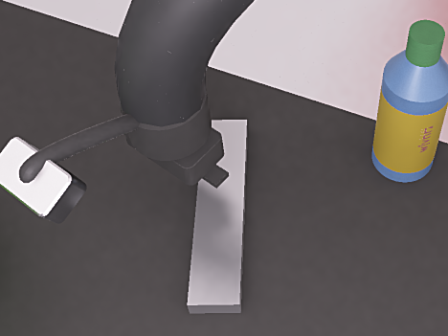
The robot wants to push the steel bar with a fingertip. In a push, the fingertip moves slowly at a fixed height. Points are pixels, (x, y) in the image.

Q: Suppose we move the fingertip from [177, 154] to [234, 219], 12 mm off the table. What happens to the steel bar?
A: It slides, and turns clockwise by about 10° (seen from above).
